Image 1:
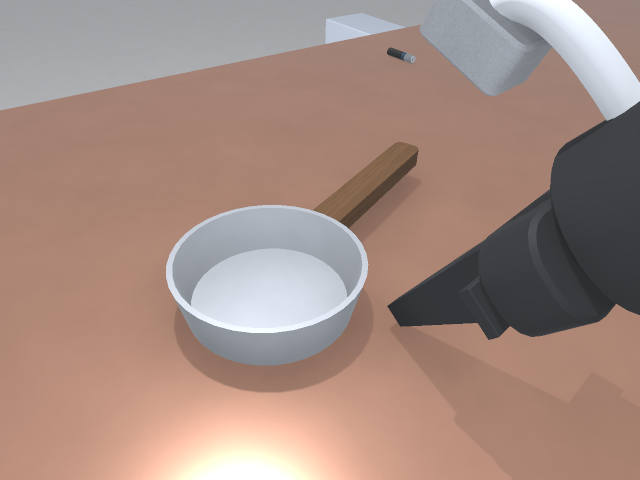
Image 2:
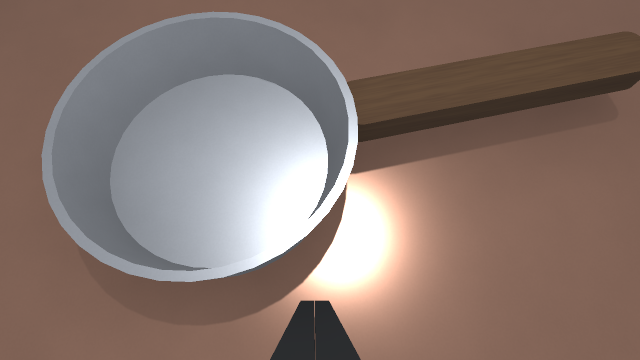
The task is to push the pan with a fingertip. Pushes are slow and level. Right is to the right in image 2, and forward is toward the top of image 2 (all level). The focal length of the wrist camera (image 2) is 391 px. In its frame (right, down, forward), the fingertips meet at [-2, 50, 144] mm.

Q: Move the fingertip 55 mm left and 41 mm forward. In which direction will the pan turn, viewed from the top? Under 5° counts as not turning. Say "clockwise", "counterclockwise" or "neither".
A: clockwise

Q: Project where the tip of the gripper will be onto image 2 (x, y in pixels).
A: [180, 210]

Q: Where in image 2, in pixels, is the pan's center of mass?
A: [250, 144]

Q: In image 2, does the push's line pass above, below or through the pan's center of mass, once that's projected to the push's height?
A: Below it

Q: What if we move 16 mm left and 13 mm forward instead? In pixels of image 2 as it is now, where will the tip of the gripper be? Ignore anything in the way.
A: [272, 280]

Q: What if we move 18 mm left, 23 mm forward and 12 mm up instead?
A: [264, 244]
